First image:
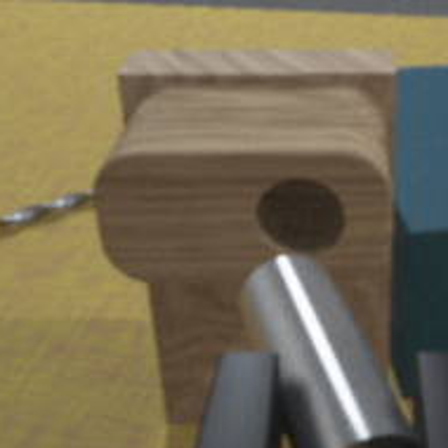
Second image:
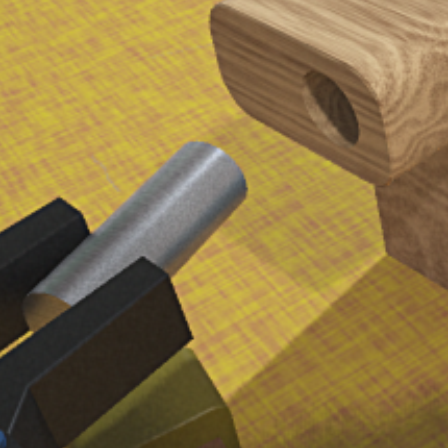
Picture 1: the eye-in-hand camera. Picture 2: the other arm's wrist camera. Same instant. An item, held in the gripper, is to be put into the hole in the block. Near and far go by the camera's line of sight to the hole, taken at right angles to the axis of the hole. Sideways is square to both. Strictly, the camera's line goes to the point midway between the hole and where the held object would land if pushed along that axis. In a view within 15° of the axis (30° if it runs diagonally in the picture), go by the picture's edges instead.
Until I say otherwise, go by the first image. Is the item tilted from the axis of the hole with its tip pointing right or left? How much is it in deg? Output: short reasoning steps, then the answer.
Tip at [286, 296]
30 mm back along its center line: [332, 399]
If it were straight, that would be at [274, 403]
The difference has a component of 57.8 px right
At about 6.24 px/mm, that's 57.8 / 6.24 = 9.3 mm
Its back end leans asin(9.3 / 30) = 18° that way, so its tip points left
Final answer: 18 degrees left

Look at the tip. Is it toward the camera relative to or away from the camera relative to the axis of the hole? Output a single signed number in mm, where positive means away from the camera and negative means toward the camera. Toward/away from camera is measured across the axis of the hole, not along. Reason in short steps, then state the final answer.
The first image: tip at [286, 296], hole at [300, 219]
The second image: tip at [212, 174], hole at [329, 109]
Let g be the gap along the axis, d the offset away from the first image's camera, and s the offset to the right in the first image
s ≈ -1.2 mm
In the first image it looks 15.0 mm out along the axis: 0.49 g + 0.87 d + 0.01 s = 15.0
In the second image it looks 28.7 mm out along the axis: 0.89 g + 0.33 d - 0.32 s = 28.7
Solving: g = 32.1 mm, d = -0.8 mm
Final answer: -0.8

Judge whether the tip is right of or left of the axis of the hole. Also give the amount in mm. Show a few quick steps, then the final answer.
Tip at [286, 296], hole at [300, 219]
Gap along the axis ≈ 32.2 mm
Pushed straight in, it lands at [295, 215]
Its miss has a component of 5.5 px left
Scale that way ≈ 4.45 px/mm
Offset = 5.5 / 4.45 = 1.2 mm
Final answer: 1.2 mm left
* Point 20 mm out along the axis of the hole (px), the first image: [295, 266]
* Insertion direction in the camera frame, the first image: [0.00, -0.49, 0.87]
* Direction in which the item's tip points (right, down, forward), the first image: [-0.31, -0.48, 0.82]
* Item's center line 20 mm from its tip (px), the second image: [154, 233]
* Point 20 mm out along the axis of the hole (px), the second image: [261, 152]
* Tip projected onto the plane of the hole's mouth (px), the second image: [326, 104]

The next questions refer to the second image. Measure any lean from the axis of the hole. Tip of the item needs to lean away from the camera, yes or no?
No

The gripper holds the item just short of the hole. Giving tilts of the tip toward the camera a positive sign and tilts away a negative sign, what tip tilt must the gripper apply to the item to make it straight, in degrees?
+14°
